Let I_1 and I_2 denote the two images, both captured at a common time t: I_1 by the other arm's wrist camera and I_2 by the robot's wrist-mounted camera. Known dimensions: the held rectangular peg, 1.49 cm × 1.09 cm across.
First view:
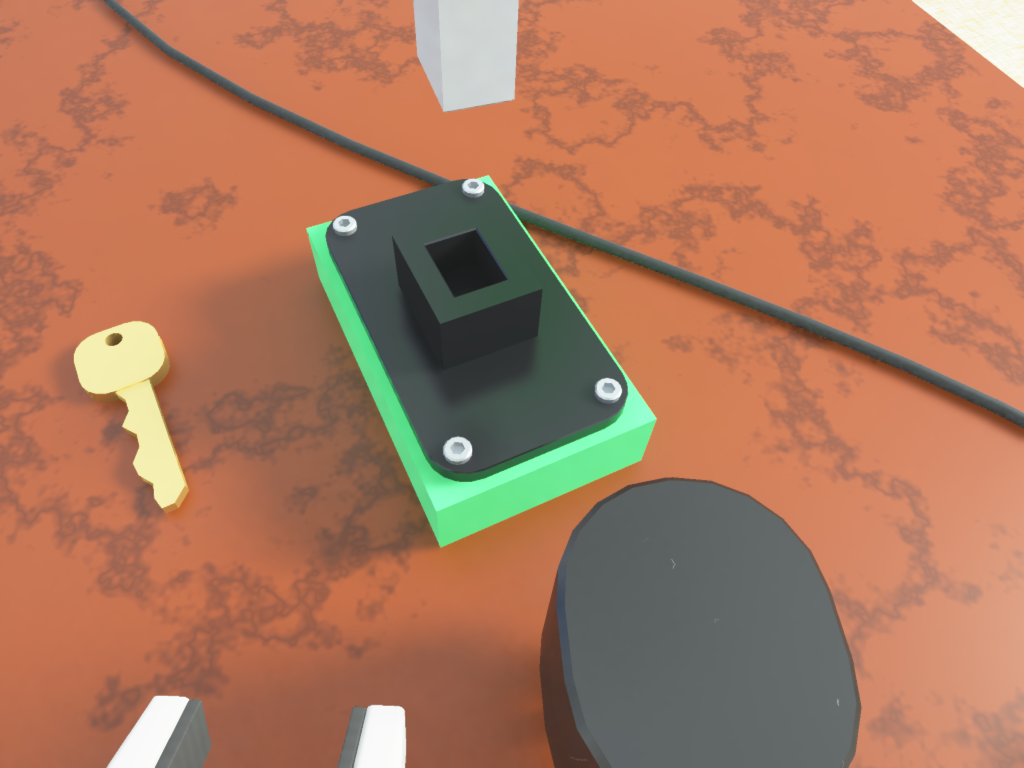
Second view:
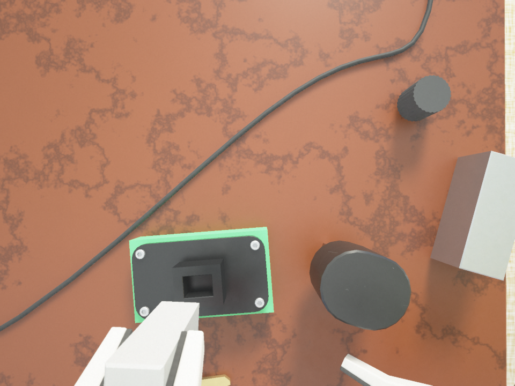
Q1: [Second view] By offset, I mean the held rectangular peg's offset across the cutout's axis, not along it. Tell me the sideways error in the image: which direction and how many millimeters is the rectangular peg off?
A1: Right, 1 mm

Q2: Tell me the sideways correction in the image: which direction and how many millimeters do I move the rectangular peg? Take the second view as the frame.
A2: Left, 1 mm

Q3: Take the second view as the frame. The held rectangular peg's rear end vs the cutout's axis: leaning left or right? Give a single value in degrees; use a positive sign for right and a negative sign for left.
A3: 0

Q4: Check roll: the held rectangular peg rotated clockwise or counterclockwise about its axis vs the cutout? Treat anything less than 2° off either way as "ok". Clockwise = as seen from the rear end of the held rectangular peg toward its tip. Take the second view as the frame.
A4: Clockwise

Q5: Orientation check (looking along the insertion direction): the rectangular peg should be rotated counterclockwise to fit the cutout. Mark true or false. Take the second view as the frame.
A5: True

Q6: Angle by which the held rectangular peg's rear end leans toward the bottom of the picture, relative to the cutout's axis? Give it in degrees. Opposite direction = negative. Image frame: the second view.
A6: 0
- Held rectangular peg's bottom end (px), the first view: (464, 81)
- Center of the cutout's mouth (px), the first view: (465, 261)
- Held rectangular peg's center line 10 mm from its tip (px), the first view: (463, 17)
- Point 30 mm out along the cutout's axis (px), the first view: (462, 133)
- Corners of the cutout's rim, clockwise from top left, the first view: (424, 244), (475, 228), (507, 278), (454, 296)
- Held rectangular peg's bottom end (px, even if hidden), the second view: (180, 315)
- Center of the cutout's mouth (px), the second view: (197, 286)
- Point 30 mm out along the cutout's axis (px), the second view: (183, 306)
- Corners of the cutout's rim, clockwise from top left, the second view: (182, 276), (211, 274), (212, 296), (184, 298)
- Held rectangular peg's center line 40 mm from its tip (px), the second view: (143, 371)
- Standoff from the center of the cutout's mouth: 40 mm
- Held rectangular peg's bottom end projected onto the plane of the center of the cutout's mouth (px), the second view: (199, 286)
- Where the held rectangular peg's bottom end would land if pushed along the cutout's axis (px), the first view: (468, 264)
